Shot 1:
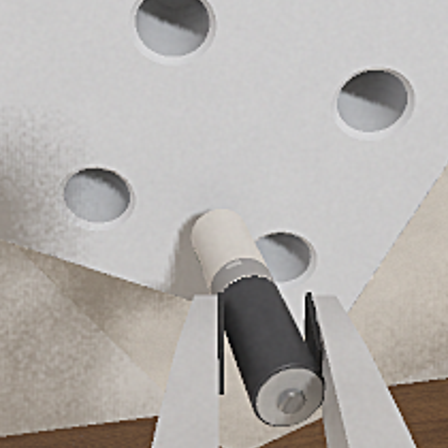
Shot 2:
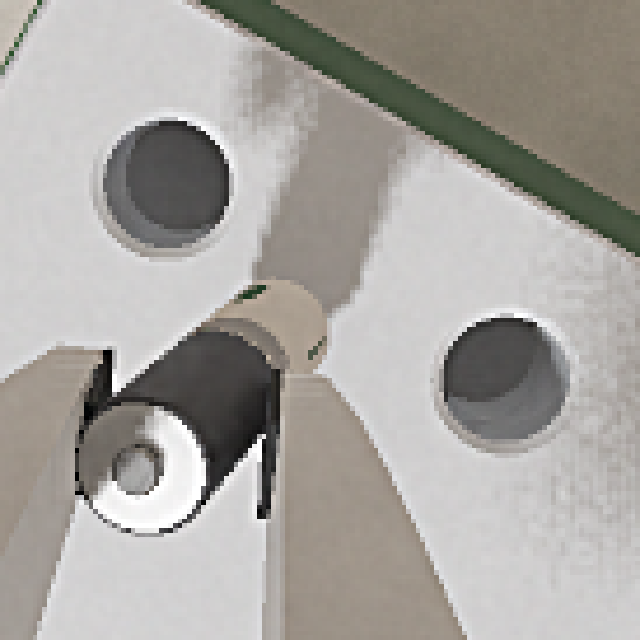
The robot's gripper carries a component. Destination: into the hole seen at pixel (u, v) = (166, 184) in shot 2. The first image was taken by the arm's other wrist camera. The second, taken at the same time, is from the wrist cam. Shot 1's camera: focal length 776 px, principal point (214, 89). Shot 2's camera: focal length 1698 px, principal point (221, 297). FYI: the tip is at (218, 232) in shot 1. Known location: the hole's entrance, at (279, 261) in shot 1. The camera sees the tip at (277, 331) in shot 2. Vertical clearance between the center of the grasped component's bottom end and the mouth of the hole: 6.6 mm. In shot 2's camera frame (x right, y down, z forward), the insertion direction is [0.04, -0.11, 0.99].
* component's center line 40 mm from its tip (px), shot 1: (281, 377)
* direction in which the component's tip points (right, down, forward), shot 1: [-0.22, -0.33, 0.92]
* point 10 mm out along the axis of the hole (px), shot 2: (159, 189)
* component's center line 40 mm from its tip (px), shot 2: (156, 451)
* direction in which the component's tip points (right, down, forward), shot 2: [0.25, -0.20, 0.95]
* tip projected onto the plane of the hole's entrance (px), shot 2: (277, 323)
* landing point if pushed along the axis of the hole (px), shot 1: (217, 211)
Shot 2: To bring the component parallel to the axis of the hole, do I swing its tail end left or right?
right
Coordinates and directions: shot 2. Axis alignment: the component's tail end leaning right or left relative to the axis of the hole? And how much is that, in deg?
left, 13 degrees
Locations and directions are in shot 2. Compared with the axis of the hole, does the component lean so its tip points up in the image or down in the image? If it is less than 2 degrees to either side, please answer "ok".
up
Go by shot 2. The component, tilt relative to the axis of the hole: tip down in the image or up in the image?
up
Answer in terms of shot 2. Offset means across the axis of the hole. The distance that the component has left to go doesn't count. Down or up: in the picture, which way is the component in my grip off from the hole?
down
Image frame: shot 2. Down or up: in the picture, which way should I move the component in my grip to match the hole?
up
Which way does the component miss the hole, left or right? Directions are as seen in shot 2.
right
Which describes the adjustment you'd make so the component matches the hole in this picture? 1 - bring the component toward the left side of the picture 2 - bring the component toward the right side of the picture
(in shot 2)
1
